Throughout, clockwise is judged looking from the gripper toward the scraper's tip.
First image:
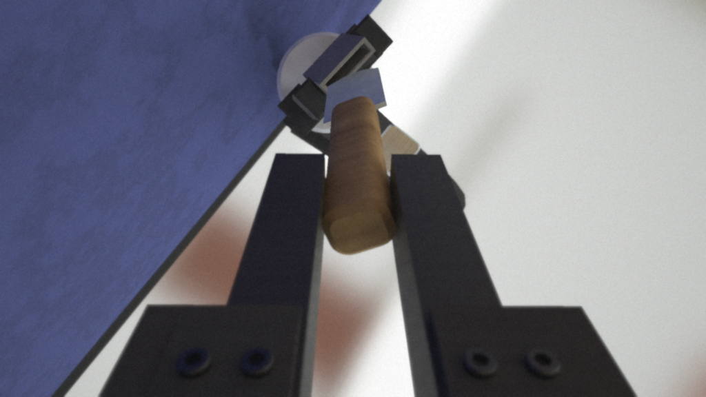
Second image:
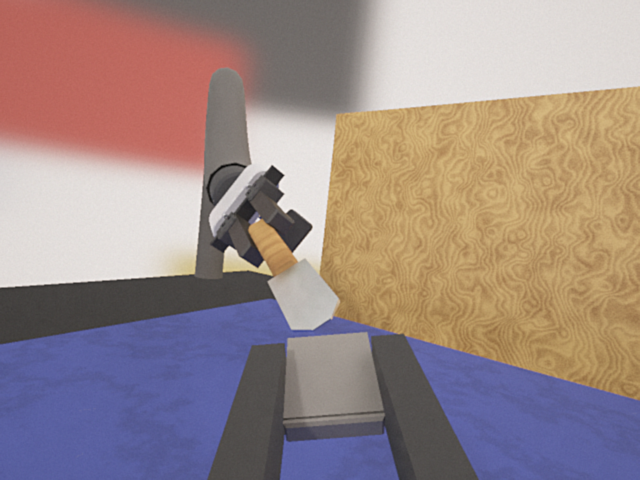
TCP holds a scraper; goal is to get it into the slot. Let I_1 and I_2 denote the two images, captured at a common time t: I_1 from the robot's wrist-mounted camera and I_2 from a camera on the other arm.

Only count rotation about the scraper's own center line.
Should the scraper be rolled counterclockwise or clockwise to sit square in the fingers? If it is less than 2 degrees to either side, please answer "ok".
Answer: clockwise

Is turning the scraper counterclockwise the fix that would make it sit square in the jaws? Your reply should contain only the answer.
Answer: no
